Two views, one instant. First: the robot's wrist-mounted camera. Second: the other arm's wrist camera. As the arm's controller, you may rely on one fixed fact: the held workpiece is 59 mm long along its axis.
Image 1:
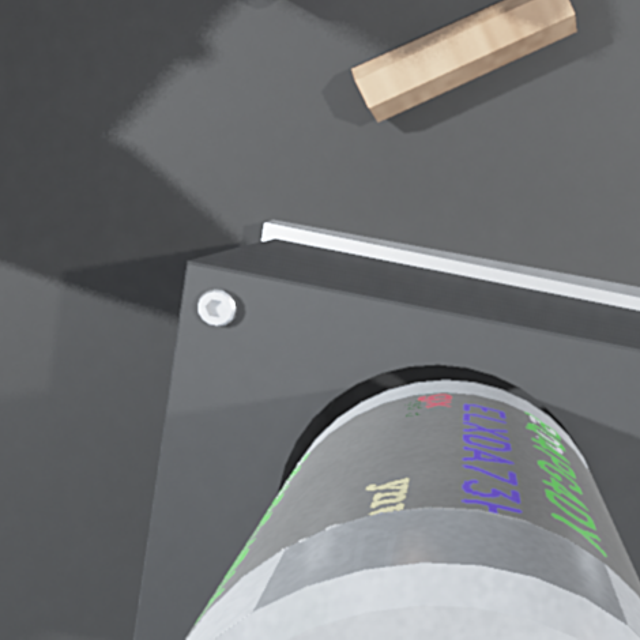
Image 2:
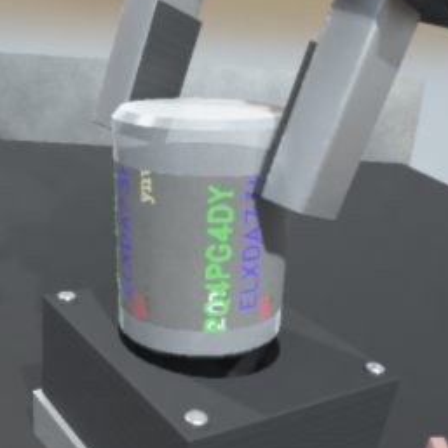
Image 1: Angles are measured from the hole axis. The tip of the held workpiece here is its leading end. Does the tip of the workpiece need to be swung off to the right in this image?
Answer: Yes.
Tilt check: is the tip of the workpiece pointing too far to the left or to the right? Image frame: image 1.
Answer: left
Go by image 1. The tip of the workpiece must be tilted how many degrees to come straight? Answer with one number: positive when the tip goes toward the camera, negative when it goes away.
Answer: +4°
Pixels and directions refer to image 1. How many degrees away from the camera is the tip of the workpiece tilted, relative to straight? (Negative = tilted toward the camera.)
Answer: 4°
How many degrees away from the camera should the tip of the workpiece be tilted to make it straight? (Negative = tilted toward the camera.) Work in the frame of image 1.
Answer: -4°
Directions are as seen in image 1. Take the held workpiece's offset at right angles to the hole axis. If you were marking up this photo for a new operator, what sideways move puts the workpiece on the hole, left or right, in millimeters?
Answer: Left, 1.5 mm
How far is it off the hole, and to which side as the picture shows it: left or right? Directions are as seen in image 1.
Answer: 1.5 mm to the right
